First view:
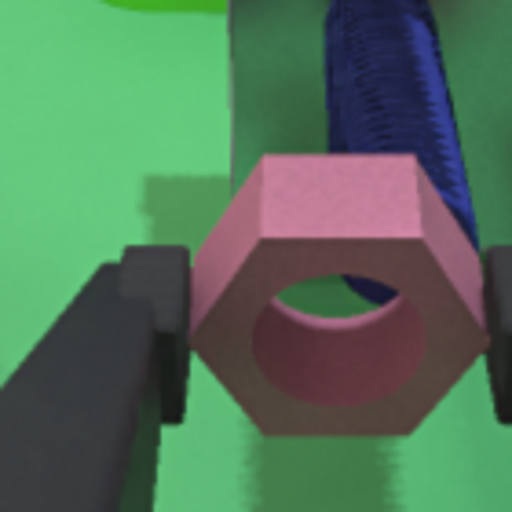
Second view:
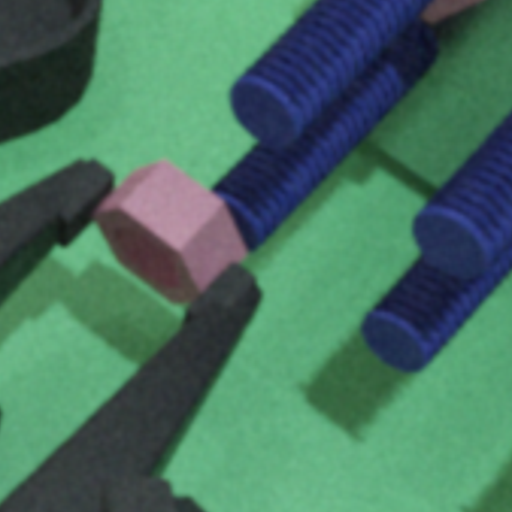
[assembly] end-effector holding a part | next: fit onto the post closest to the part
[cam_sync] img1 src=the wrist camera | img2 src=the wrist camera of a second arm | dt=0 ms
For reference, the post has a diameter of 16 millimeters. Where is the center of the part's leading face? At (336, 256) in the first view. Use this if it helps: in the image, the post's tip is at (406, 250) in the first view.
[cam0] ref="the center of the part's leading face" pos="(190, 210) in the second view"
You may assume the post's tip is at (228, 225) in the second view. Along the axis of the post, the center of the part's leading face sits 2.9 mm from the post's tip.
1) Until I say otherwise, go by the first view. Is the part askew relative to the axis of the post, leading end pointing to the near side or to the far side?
near side
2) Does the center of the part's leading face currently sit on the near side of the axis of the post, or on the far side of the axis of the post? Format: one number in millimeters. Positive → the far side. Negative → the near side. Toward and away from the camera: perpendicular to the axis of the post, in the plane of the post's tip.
-2
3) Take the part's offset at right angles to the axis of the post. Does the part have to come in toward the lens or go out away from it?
out
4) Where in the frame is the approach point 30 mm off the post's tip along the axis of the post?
(427, 423)
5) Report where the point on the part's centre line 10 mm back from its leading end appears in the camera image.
(338, 318)
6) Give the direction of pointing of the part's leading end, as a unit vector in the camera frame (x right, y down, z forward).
[0.00, -0.62, 0.78]
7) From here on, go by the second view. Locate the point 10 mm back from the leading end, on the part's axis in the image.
(158, 245)
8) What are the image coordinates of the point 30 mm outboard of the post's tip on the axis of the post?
(133, 323)
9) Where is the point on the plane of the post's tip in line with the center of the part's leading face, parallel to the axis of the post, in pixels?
(199, 201)
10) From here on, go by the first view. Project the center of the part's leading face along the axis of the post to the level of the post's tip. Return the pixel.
(335, 242)
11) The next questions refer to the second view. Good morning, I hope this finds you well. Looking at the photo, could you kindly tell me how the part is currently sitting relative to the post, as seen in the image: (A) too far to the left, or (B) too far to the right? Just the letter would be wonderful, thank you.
A
